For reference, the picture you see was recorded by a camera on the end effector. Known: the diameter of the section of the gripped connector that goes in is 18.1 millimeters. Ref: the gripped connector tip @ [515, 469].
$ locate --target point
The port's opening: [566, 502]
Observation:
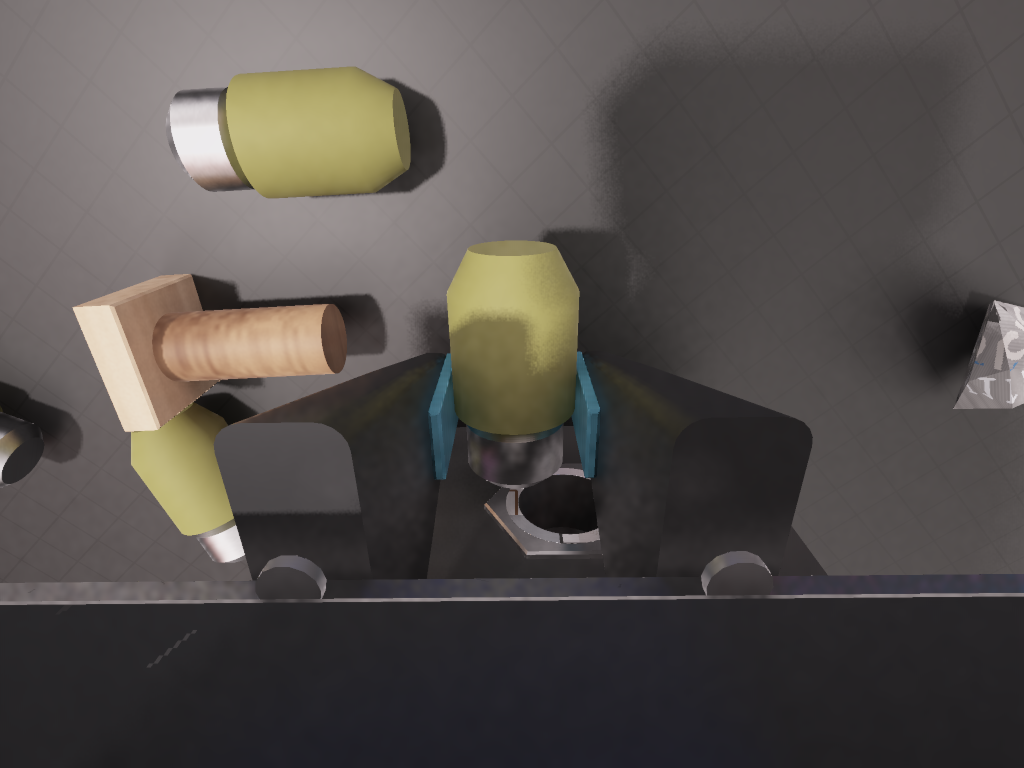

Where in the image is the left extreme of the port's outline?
[518, 501]

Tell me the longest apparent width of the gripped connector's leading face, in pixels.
65

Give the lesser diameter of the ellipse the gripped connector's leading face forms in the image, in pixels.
36

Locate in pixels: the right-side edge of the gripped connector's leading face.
[548, 469]

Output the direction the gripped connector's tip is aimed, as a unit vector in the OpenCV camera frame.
[0.02, 0.91, 0.41]

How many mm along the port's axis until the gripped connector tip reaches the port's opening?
6.4 mm

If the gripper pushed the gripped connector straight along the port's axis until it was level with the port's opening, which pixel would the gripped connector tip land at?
[516, 496]

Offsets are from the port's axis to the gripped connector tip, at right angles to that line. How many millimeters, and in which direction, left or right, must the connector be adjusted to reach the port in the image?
9.9 mm, right

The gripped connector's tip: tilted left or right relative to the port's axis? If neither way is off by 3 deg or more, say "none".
none

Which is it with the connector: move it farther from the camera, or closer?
Move it closer to the camera, 1.6 mm.
